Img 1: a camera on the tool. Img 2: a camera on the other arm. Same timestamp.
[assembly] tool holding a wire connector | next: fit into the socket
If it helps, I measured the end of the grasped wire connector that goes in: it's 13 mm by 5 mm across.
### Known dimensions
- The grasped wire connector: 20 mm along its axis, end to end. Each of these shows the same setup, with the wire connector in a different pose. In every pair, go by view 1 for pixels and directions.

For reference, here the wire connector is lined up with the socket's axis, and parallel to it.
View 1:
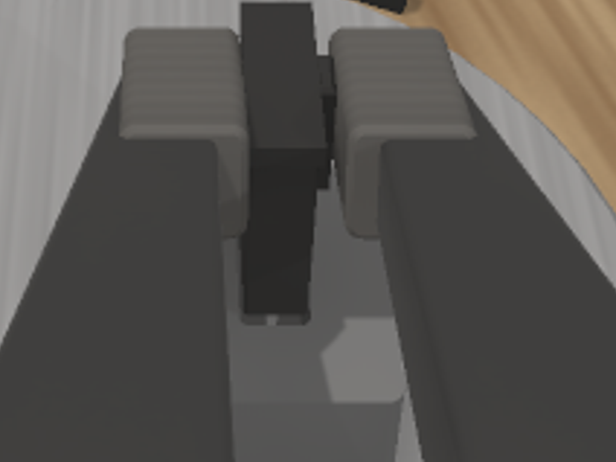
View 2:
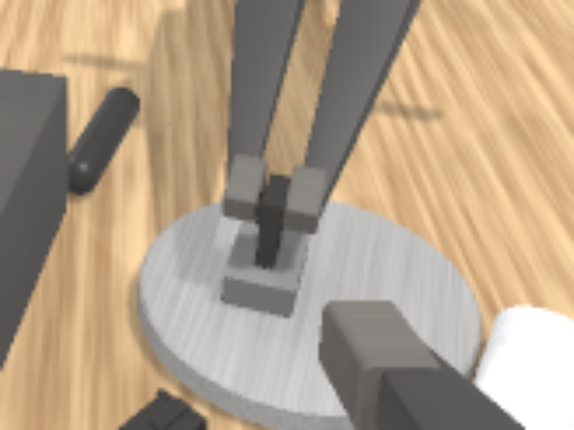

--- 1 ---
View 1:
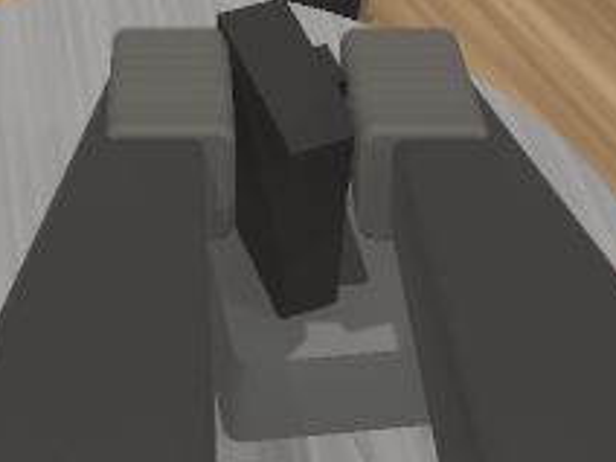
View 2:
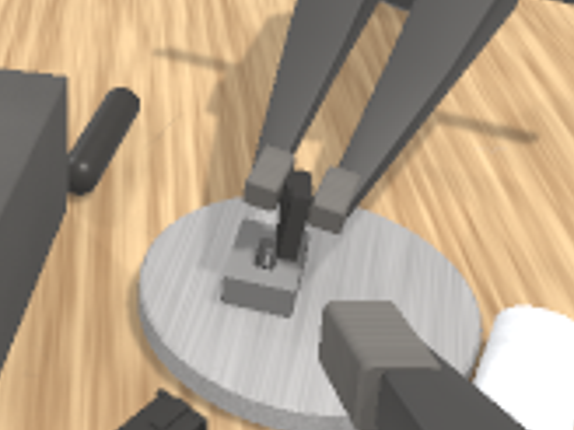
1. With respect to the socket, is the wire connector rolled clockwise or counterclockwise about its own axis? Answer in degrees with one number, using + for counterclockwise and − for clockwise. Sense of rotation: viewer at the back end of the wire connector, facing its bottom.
10.9
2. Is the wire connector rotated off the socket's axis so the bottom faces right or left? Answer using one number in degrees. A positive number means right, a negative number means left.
2.5
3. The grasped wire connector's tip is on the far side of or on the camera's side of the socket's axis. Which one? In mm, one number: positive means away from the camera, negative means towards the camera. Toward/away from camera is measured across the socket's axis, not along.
-4
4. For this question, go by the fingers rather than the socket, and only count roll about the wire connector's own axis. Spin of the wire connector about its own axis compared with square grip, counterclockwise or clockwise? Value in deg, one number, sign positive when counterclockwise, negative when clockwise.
19.6
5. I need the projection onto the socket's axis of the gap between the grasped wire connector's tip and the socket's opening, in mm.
1 mm

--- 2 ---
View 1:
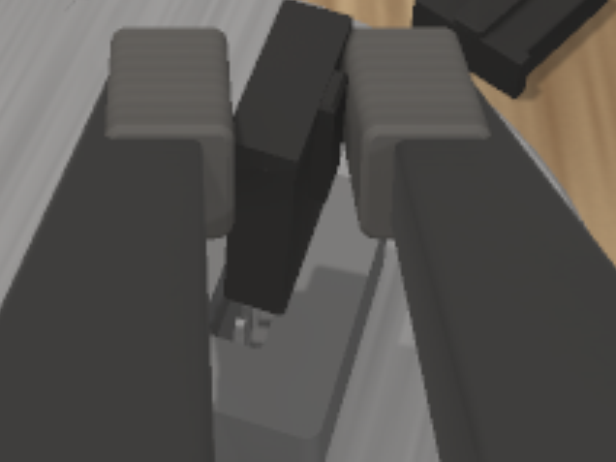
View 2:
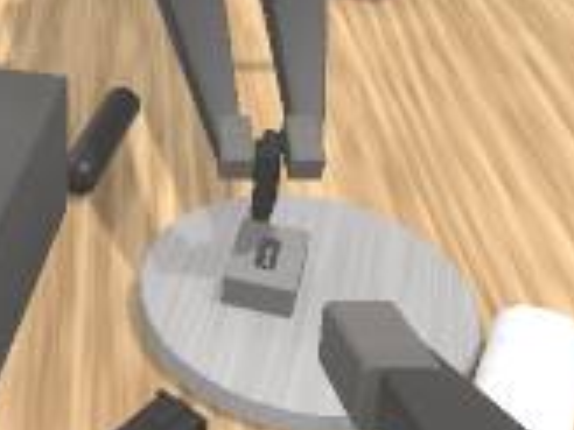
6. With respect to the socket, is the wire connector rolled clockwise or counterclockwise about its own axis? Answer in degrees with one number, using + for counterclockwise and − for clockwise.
-1.1
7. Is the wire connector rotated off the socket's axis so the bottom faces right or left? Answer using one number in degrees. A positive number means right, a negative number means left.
-0.6
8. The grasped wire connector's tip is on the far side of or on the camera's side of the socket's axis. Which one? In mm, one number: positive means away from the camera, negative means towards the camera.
-5
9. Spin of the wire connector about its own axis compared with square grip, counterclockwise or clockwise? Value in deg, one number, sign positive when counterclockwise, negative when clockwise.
-20.4
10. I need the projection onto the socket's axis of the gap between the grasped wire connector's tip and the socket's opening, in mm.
11 mm

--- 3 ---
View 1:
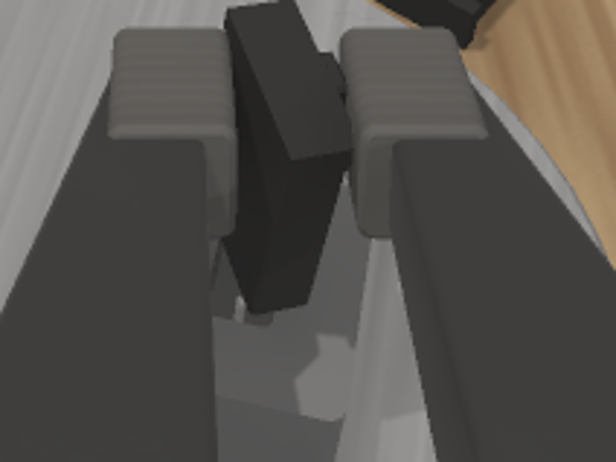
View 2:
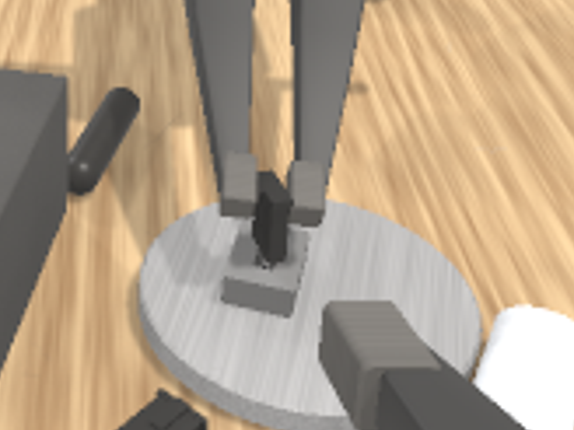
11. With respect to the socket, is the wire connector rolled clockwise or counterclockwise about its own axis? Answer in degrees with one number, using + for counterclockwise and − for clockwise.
29.1
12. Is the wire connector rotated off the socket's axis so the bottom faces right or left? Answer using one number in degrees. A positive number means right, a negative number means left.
-3.0
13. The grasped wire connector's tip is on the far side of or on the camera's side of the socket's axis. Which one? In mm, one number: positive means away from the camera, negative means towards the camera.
0
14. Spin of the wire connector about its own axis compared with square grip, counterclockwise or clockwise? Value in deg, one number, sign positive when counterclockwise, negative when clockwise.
16.7
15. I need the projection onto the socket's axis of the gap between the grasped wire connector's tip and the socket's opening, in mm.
1 mm
